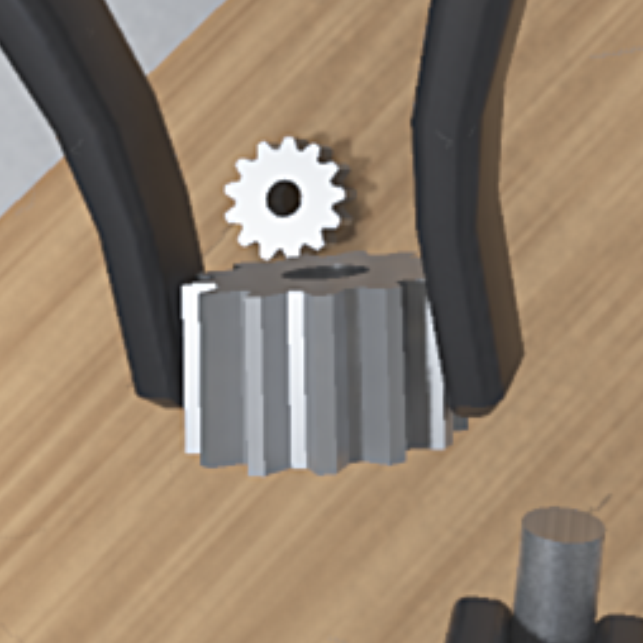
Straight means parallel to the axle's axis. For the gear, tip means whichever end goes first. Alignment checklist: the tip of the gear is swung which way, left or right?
right
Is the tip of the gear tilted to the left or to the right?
The tip is tilted to the right.
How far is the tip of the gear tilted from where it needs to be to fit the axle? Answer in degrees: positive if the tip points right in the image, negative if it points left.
+8°
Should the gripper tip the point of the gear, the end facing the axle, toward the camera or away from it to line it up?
Away from it
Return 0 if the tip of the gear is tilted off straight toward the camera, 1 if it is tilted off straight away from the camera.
0
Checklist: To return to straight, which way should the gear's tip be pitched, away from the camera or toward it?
The tip should be pitched 5° away from the camera.
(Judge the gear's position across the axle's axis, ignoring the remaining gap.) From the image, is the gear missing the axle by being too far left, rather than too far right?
Yes
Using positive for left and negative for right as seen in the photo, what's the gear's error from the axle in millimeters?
+21.5 mm
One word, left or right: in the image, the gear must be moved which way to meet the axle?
right
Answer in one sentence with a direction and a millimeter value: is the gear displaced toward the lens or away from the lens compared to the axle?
It is displaced 2.1 mm away from the lens.
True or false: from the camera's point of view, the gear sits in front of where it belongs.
False
